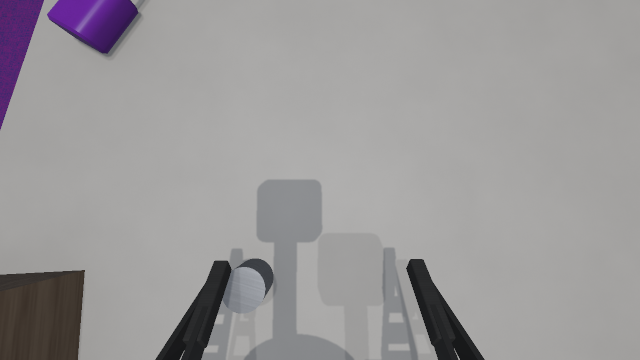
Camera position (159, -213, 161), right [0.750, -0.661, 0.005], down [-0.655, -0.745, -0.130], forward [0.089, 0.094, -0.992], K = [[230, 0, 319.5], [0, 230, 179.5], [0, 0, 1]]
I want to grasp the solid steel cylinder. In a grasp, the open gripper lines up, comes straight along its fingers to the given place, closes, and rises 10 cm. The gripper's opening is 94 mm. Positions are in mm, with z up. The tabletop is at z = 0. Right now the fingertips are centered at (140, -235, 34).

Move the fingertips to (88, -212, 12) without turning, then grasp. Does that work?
Yes.
